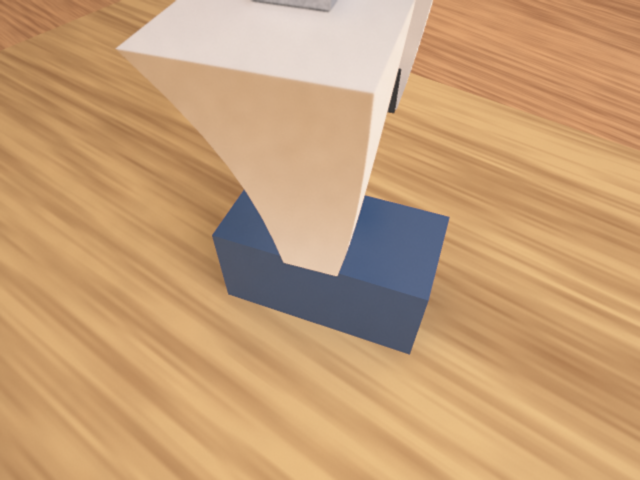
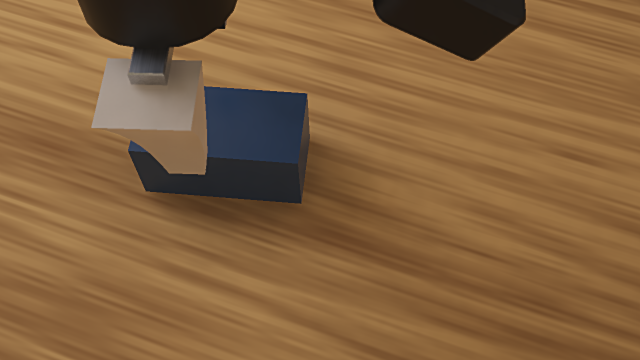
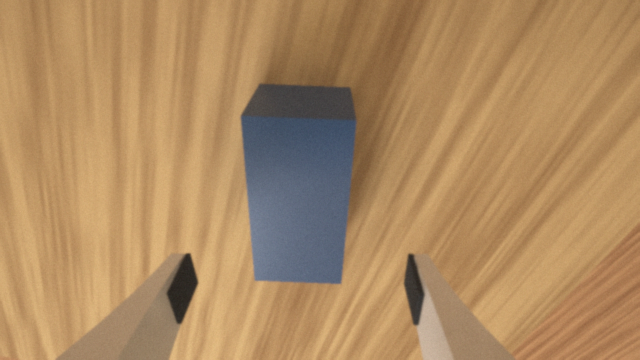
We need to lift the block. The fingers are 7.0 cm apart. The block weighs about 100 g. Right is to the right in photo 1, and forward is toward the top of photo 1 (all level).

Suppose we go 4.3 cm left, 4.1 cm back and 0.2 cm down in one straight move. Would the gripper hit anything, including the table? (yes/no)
no
